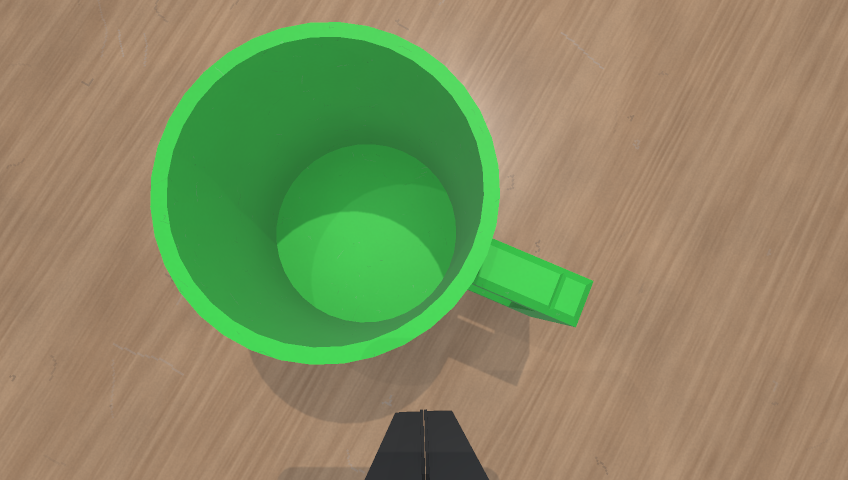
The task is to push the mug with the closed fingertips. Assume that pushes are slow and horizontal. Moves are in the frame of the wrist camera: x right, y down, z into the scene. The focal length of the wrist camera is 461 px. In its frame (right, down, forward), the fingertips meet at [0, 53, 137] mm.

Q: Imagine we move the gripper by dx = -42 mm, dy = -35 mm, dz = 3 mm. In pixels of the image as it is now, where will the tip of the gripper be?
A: [286, 301]

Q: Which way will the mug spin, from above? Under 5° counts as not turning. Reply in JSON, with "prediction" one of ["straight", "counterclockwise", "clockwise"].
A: {"prediction": "clockwise"}
